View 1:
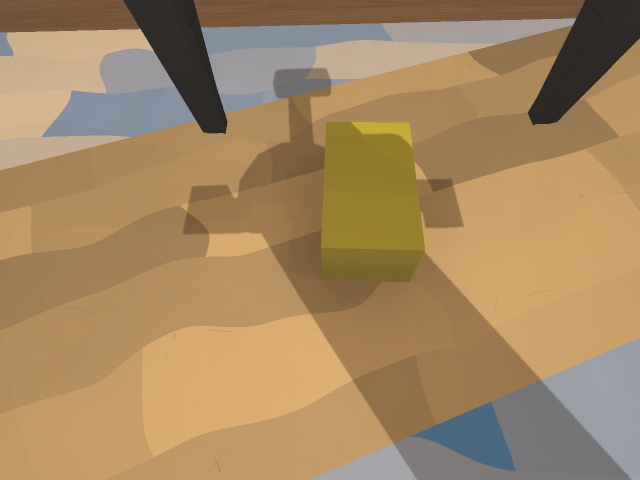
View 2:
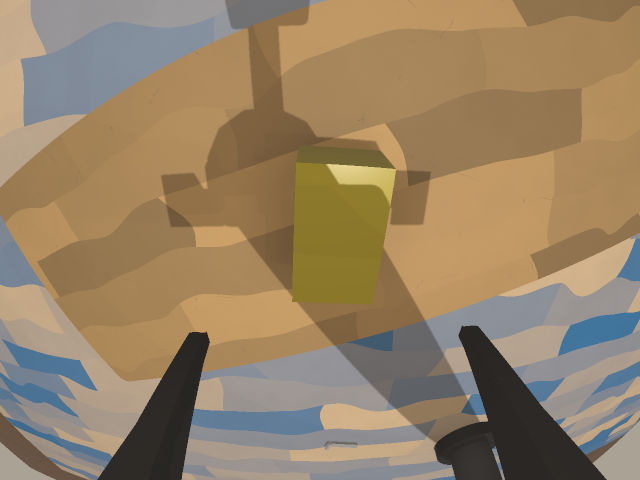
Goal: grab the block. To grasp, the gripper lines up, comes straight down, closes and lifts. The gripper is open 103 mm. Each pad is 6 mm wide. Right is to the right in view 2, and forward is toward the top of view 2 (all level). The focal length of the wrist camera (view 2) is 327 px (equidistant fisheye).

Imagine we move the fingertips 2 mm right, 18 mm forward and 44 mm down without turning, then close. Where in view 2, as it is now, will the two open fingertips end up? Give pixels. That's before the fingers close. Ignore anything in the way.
(227, 243) and (438, 242)

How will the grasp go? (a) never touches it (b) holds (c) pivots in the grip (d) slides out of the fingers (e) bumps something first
a
